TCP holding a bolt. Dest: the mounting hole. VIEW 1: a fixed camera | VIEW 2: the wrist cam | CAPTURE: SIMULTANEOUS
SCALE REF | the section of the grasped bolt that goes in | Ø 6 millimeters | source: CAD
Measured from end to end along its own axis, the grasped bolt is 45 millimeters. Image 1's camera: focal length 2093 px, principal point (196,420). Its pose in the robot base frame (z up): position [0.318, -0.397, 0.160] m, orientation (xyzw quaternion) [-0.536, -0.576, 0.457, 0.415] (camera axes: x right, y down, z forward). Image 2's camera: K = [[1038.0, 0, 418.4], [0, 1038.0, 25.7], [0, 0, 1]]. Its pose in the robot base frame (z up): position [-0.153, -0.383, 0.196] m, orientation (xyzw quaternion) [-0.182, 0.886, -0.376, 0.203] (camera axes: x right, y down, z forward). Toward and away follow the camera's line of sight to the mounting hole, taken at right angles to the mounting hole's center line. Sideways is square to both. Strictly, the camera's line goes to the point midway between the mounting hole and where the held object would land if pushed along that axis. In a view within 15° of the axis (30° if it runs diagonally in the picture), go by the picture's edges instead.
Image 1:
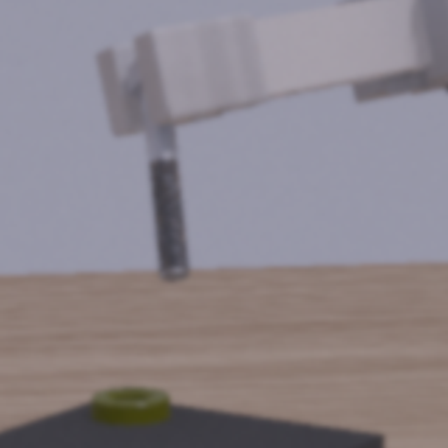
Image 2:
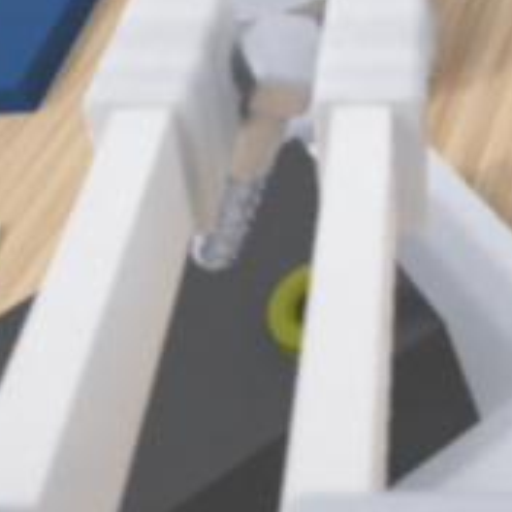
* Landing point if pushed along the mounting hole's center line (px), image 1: (176,398)
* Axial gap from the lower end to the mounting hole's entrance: 23 mm
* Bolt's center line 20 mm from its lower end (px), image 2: (243,171)

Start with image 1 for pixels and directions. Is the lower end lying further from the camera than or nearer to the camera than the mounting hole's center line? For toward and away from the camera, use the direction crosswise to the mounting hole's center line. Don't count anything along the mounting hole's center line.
Nearer

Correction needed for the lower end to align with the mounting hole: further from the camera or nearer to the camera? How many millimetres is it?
3 mm further
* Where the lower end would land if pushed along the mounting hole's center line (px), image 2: (269,346)
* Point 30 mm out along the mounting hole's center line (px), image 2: (251,172)
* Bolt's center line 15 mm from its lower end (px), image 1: (167,203)

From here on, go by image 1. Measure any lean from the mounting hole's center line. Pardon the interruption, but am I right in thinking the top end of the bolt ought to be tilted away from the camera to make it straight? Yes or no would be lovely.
No

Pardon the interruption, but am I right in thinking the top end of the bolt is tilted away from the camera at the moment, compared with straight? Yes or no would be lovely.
Yes
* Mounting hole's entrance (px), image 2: (316,301)
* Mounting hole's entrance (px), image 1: (130,395)

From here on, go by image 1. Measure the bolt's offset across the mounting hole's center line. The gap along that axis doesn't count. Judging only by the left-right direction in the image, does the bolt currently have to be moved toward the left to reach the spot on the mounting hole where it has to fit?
Yes
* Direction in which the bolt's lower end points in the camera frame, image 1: [0.09, 0.95, -0.31]
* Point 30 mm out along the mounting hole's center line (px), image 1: (127,239)

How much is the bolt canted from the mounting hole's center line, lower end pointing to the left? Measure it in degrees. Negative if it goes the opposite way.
-4

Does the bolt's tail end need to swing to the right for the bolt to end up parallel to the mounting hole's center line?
Yes
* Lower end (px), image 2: (214,249)
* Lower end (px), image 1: (174,276)
